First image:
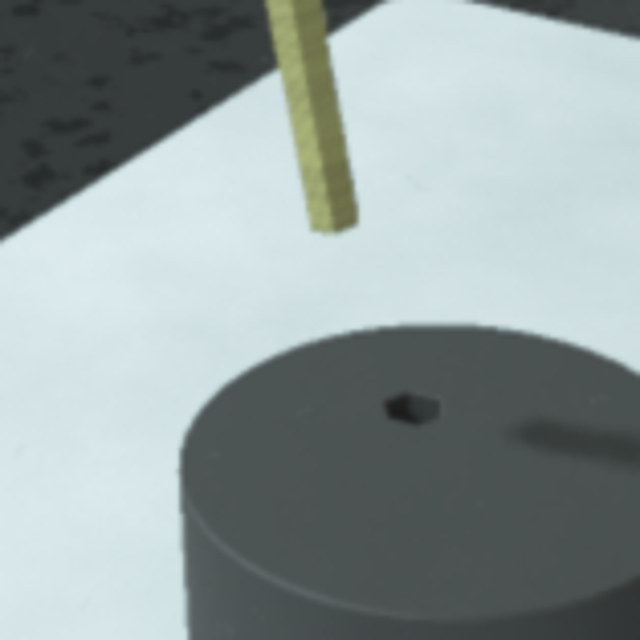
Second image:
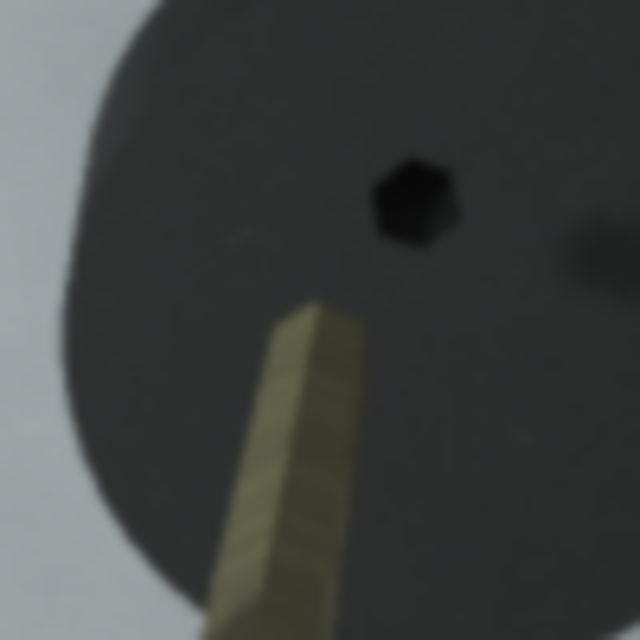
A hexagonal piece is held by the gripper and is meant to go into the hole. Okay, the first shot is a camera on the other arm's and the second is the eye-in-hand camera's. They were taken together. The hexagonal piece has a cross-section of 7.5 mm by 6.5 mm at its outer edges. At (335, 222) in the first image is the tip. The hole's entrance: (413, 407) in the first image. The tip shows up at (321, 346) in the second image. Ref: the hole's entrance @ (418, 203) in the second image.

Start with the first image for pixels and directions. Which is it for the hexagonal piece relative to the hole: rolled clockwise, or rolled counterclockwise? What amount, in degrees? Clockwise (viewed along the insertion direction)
6° clockwise
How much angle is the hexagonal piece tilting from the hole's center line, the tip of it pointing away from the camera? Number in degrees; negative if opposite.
1
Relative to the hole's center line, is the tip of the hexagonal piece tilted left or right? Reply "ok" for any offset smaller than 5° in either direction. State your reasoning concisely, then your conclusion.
Tip at (335, 222)
30 mm back along its center line: (297, 19)
If it were straight, that would be at (331, 14)
The difference has a component of 33.7 px left
At about 7.87 px/mm, that's 33.7 / 7.87 = 4.3 mm
Its tail end leans asin(4.3 / 30) = 8° that way, so its tip points right
Final answer: right
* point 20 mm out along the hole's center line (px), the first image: (413, 280)
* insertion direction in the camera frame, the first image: [0.06, 0.90, 0.43]
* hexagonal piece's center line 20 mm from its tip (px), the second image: (295, 486)
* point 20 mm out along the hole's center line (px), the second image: (446, 292)
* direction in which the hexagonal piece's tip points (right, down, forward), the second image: [-0.04, -0.20, 0.98]
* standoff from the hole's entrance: 28.5 mm
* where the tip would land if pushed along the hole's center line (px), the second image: (301, 210)
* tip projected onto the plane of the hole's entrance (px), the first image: (338, 405)
